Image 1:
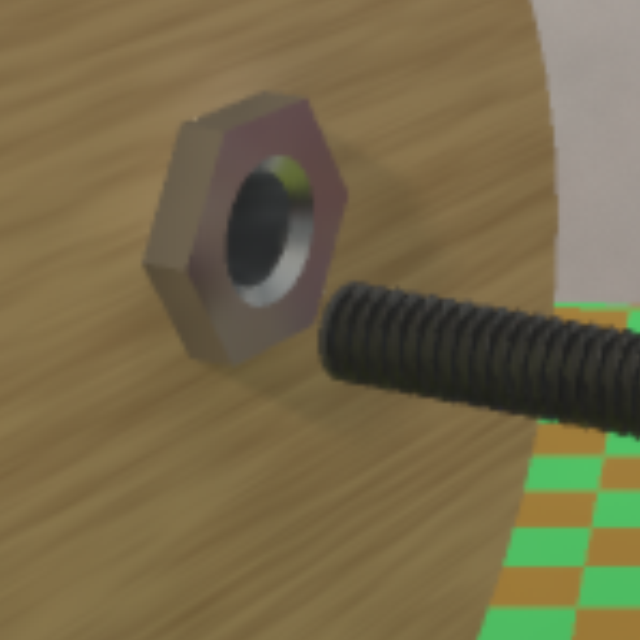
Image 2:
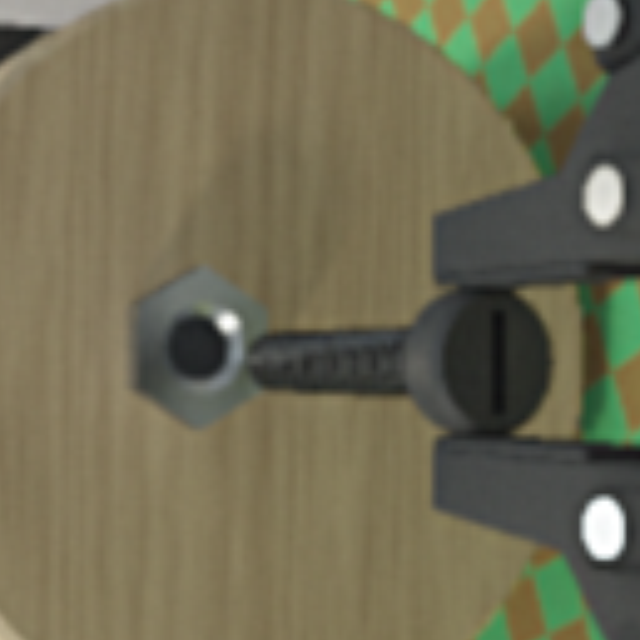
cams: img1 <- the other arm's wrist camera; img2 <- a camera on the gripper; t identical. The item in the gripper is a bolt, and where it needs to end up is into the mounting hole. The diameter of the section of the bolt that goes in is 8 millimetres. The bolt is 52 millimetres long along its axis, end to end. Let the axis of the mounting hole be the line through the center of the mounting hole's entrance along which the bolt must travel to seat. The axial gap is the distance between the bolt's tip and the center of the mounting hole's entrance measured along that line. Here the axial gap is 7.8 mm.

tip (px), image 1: (344, 330)
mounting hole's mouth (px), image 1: (270, 230)
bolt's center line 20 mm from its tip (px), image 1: (570, 372)
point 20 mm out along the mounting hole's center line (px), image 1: (491, 268)
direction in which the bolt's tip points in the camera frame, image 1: [-0.91, -0.12, 0.39]
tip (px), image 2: (271, 362)
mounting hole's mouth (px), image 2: (203, 347)
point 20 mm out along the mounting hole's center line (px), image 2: (268, 346)
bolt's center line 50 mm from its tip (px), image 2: (486, 362)
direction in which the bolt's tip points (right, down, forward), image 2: [-0.49, 0.00, 0.87]
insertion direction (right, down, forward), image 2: [-0.49, 0.00, 0.87]
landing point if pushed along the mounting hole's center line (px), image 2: (246, 362)
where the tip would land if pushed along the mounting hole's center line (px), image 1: (260, 315)
